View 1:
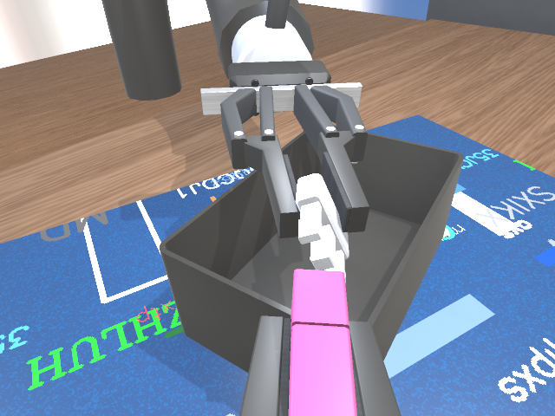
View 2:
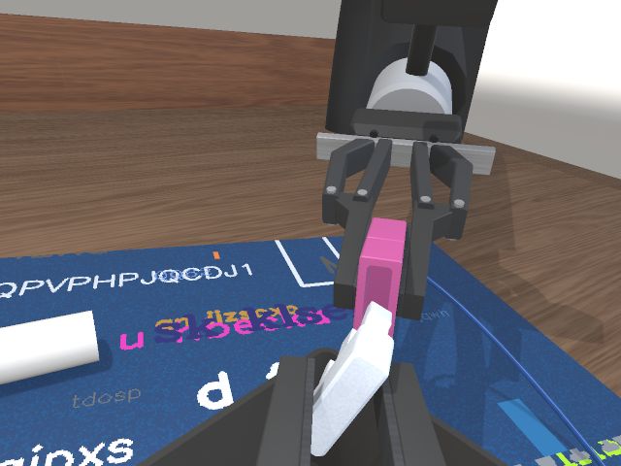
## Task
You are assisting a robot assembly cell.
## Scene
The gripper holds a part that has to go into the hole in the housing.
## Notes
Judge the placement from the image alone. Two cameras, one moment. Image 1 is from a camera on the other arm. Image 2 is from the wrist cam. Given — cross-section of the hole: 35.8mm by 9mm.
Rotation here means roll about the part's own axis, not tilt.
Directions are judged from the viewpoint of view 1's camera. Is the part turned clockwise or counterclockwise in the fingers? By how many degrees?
counterclockwise, 25°

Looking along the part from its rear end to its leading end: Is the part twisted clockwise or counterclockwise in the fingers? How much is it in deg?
clockwise, 25°

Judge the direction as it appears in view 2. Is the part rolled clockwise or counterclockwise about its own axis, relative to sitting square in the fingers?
clockwise
